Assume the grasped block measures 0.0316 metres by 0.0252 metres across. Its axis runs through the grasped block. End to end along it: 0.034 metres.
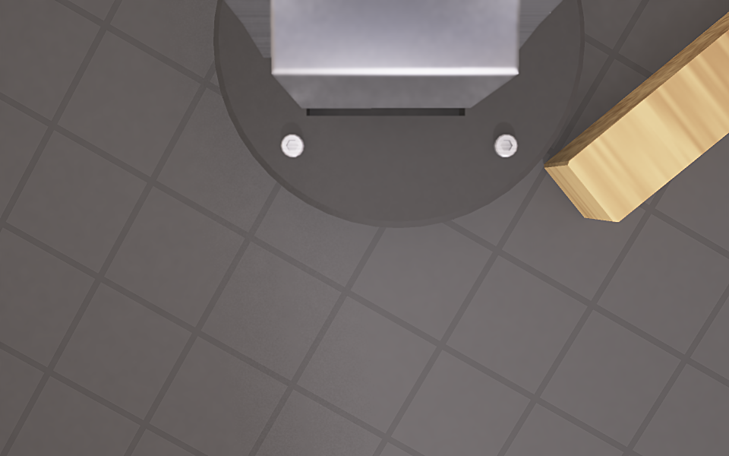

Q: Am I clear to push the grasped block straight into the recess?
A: Yes. It's lined up and straight, so slide it straight in.
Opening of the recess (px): [385, 51]
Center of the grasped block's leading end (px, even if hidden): [386, 39]
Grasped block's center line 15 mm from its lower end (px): [389, 16]
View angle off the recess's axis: 14 degrees
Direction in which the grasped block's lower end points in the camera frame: [0.01, -0.08, 1.00]
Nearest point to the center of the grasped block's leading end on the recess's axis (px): [387, 40]
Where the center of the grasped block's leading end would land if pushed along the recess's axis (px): [384, 51]
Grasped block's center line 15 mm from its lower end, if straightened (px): [389, 14]
